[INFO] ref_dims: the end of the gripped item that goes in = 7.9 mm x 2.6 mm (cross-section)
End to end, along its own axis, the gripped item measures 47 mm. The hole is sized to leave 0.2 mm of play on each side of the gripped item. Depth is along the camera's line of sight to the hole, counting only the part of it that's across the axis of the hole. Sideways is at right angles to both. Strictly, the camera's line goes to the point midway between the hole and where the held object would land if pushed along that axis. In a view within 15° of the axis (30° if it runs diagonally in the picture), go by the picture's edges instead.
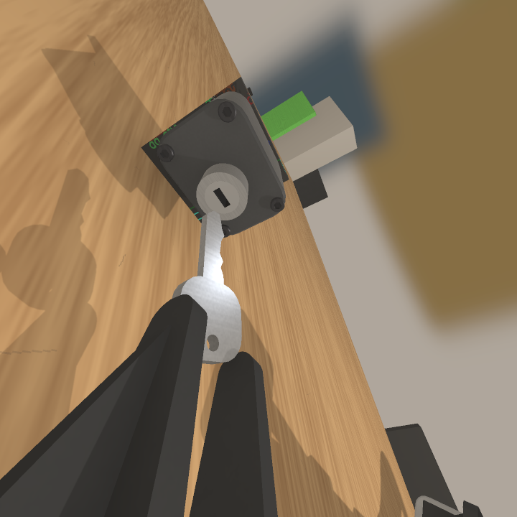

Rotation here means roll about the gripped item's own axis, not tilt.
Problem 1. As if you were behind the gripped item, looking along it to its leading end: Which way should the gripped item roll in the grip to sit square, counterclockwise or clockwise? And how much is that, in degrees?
Clockwise, 11°
